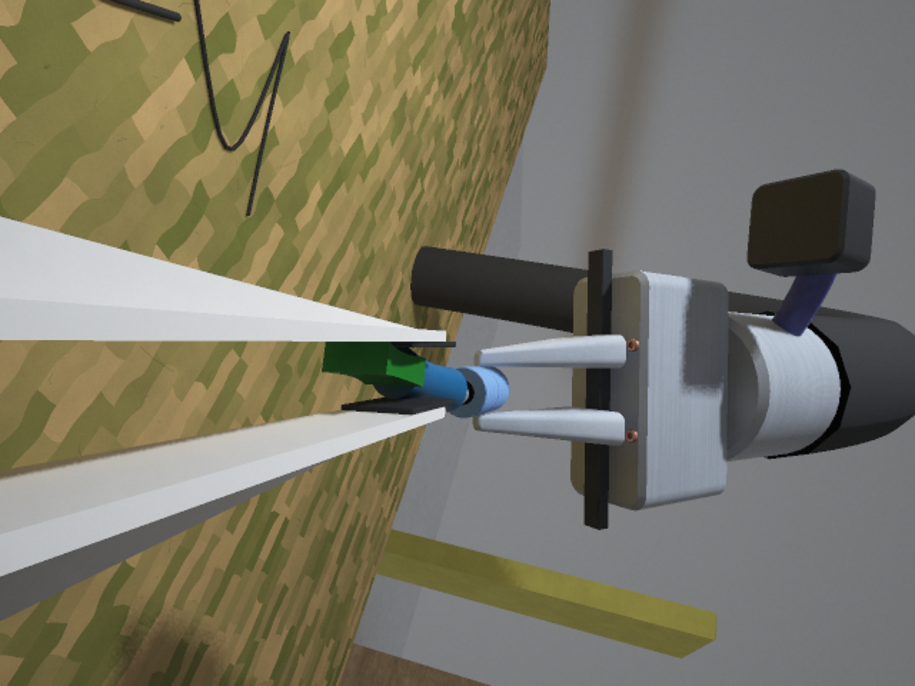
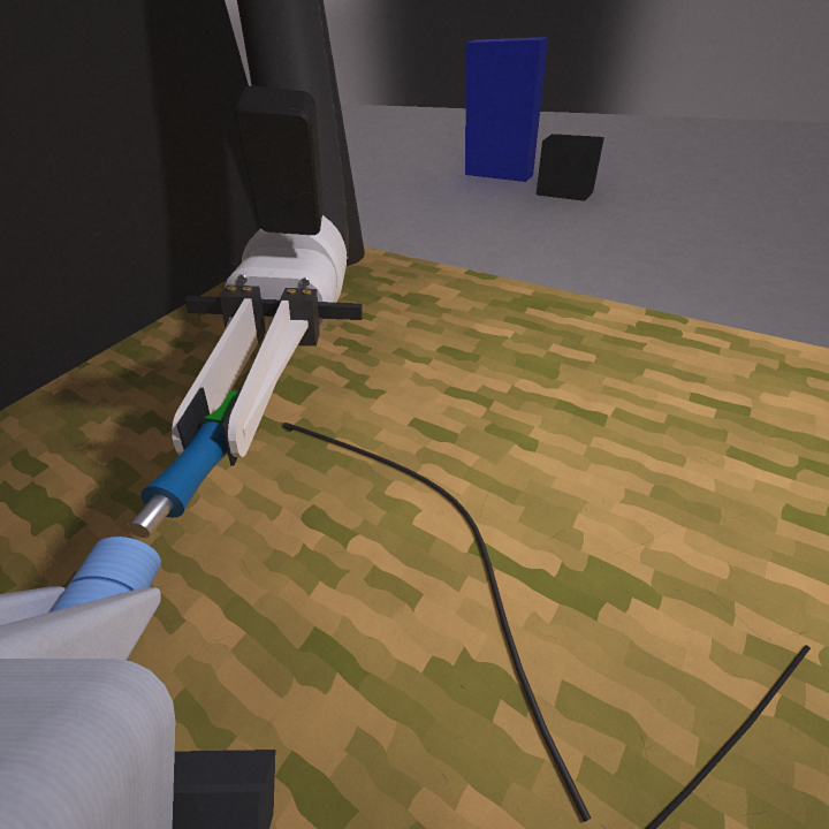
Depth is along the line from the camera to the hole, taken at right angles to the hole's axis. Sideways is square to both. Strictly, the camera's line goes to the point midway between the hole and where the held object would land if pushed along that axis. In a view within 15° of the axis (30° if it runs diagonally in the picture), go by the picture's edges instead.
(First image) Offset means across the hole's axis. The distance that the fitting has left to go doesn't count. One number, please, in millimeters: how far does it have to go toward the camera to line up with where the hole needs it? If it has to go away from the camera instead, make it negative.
-1.5 mm
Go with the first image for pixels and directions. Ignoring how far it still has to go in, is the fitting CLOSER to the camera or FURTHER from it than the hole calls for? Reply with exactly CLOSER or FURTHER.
CLOSER
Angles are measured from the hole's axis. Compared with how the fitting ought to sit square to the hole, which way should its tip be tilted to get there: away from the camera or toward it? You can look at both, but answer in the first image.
Toward it
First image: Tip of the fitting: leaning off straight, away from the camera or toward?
Away
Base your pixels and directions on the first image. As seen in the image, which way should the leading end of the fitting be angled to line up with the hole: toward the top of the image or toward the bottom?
top
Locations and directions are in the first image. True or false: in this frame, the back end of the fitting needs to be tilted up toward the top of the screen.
False
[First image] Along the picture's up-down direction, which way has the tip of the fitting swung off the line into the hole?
Downward
